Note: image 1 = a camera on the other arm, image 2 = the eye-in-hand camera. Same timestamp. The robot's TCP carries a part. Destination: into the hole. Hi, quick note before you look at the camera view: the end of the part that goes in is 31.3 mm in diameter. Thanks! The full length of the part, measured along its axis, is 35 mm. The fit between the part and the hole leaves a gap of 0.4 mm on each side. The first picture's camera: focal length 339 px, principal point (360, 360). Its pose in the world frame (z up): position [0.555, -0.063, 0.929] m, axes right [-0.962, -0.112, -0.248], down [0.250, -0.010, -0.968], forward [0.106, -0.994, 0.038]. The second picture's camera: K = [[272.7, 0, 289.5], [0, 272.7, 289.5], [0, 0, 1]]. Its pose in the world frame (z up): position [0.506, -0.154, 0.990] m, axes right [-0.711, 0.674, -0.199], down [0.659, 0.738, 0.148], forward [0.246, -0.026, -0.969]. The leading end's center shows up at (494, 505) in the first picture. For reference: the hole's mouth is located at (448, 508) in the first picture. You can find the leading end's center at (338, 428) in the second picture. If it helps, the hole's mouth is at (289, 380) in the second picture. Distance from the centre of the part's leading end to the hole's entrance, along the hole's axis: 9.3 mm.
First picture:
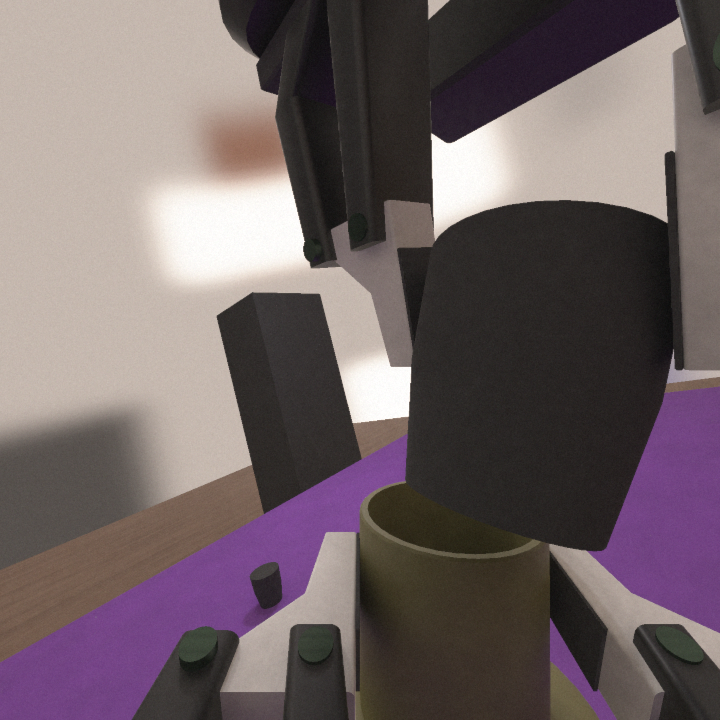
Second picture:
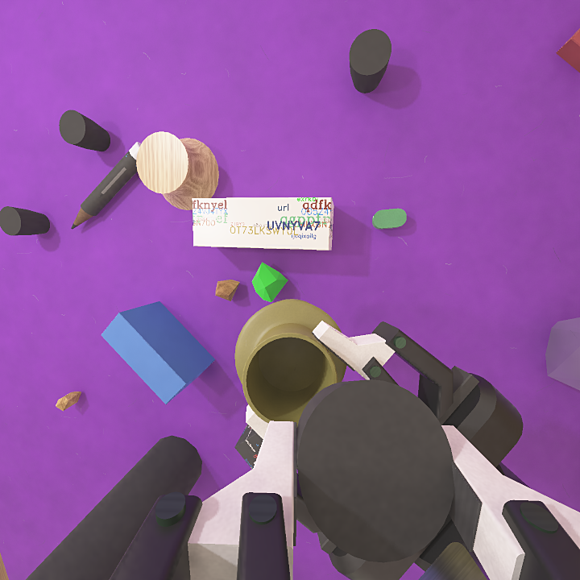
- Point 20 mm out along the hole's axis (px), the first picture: (447, 408)
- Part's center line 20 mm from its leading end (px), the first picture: (521, 366)
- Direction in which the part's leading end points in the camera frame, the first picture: [-0.25, 0.96, -0.13]
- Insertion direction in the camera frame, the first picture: [0.00, 1.00, -0.01]
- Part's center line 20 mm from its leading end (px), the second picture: (356, 444)
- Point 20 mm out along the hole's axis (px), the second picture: (288, 402)
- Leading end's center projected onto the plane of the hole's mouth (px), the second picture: (334, 416)
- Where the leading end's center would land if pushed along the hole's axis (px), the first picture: (494, 573)
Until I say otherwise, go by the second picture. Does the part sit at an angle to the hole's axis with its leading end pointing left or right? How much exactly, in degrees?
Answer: 7° left
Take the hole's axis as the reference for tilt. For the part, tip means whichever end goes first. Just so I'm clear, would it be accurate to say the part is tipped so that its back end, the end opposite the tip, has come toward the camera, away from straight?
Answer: Yes
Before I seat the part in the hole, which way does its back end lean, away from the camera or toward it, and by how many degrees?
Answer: Toward the camera, by 14 degrees.
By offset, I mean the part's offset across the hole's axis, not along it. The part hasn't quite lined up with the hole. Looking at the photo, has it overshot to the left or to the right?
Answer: It has overshot to the right.
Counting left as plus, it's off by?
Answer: -13.9 mm
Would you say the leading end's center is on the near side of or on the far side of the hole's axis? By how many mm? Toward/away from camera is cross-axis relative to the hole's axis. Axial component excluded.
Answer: 15.4 mm to the far side
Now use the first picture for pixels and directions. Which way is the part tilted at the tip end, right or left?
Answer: Left
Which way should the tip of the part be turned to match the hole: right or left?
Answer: Right
